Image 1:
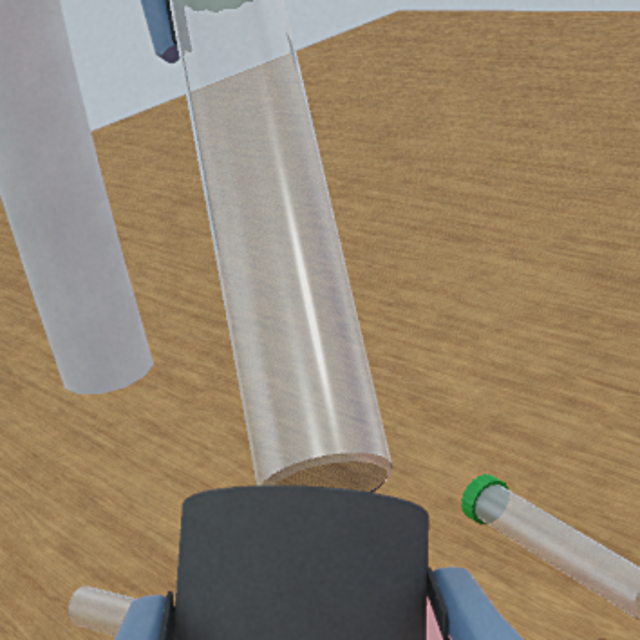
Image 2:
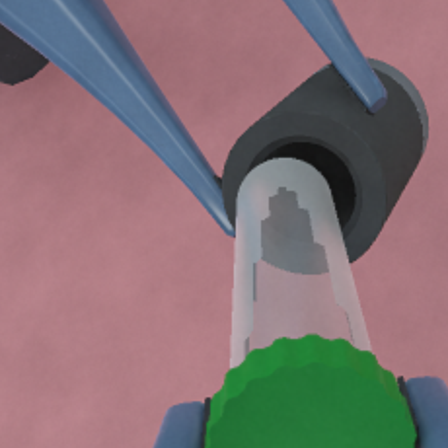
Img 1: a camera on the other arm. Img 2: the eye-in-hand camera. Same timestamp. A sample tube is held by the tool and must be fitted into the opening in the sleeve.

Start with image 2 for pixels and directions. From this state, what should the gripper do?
Swing the sample tube's rear end 16.3° left and 2.3° down in the image, pivoting on its leading end. Shift the sample tube 3.6 mm right and 1.2 mm up in the image. Then push it straight in.

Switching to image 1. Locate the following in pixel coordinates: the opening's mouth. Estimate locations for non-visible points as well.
[305, 509]

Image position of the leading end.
[327, 487]

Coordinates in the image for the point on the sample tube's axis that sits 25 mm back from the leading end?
[299, 354]

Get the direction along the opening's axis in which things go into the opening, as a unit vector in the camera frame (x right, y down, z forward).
[-0.05, 0.98, -0.20]

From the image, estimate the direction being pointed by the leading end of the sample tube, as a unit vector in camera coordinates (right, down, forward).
[0.18, 0.92, -0.36]

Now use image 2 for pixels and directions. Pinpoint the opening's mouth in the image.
[302, 195]

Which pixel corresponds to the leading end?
[284, 203]

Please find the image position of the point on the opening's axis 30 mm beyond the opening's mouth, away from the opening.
[269, 235]

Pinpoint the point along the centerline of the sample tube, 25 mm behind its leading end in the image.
[287, 234]

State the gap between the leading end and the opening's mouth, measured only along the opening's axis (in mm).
3.6

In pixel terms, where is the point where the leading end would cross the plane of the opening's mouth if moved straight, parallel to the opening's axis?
[288, 199]

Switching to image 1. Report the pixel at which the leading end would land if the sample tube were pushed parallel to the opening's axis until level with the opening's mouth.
[326, 508]
